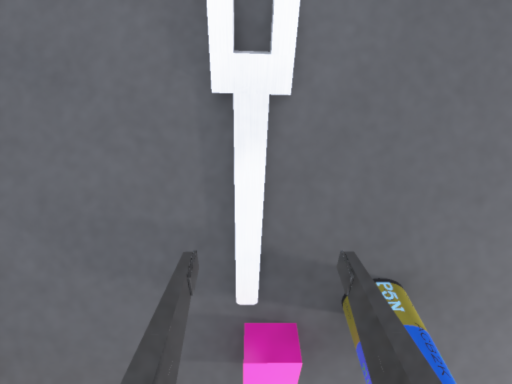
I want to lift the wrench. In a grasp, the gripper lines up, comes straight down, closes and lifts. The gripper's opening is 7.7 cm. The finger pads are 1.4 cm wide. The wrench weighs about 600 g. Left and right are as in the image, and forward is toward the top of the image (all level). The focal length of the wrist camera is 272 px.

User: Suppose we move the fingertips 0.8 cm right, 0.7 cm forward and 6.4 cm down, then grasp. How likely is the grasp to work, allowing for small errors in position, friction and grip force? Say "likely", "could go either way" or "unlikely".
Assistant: could go either way

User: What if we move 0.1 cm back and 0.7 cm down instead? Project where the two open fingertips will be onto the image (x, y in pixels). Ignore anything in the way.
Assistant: (200, 250) and (334, 249)

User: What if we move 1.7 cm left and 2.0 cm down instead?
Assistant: (176, 234) and (302, 234)

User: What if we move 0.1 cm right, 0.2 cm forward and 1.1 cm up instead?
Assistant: (196, 272) and (347, 272)

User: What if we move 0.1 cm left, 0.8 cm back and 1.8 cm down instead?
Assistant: (202, 245) and (327, 245)
